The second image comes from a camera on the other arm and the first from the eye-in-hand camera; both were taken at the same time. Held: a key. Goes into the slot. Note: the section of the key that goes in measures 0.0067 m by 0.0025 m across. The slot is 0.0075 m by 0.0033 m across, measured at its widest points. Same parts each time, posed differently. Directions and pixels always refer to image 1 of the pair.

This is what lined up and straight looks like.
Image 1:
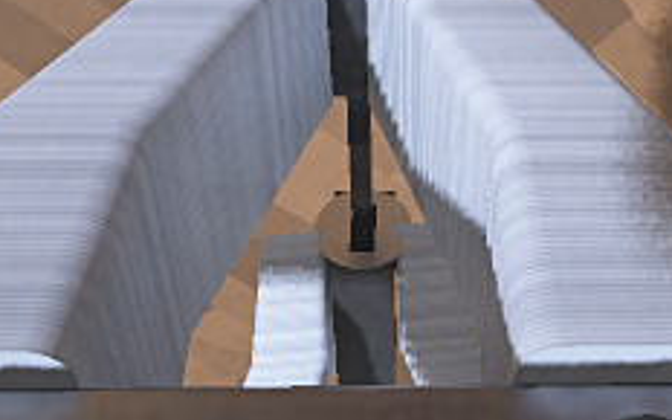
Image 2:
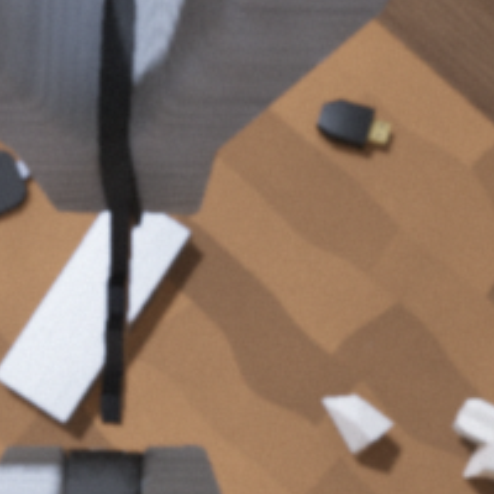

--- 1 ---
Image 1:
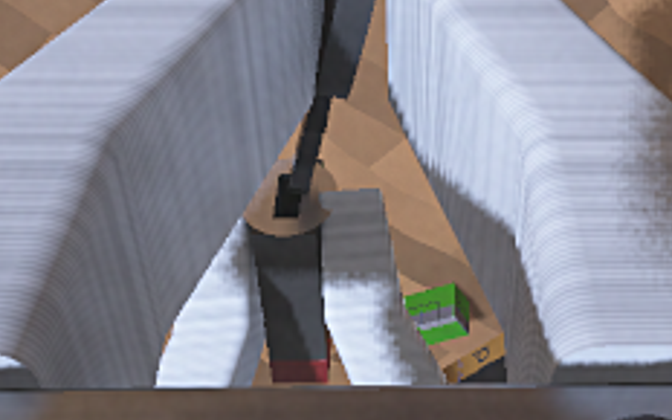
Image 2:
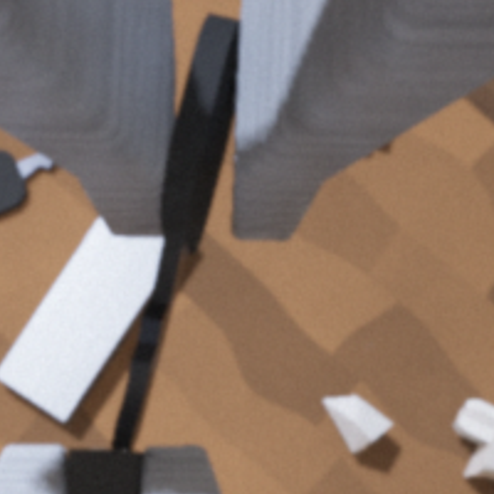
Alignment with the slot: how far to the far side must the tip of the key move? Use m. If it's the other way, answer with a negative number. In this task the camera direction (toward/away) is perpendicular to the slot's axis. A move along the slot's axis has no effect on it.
-0.0004
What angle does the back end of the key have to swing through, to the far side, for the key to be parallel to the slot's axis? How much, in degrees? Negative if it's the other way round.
6.2
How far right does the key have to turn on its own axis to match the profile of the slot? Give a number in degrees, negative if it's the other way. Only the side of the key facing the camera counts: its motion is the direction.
0.9
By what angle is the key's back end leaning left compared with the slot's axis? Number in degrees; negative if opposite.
-11.7
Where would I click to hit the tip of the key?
[298, 187]

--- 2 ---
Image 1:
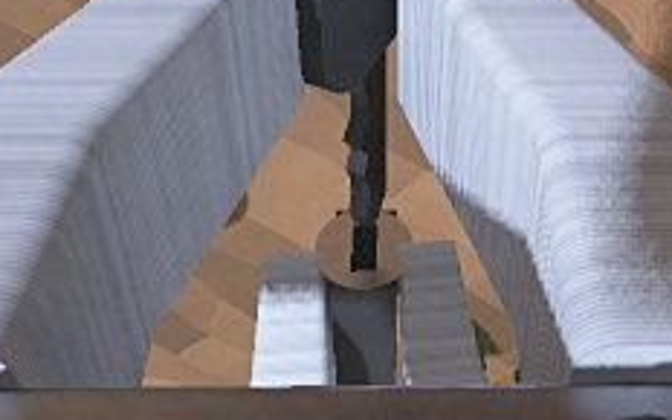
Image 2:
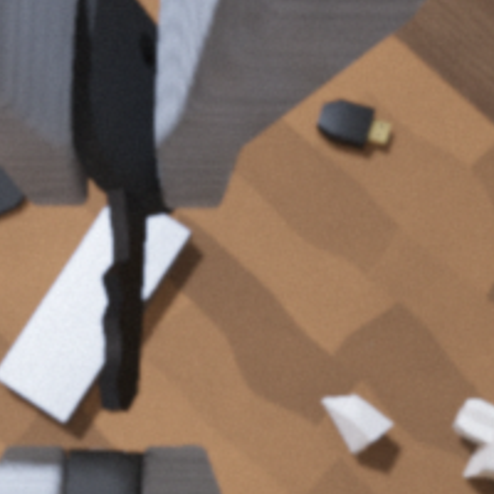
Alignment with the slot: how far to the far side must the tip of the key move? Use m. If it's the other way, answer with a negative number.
0.0001
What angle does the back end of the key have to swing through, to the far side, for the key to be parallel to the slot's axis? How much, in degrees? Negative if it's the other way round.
-1.5
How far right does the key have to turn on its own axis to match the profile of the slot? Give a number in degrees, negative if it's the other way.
25.3
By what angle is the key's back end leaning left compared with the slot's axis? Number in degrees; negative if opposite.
-0.4
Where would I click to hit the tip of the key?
[366, 219]
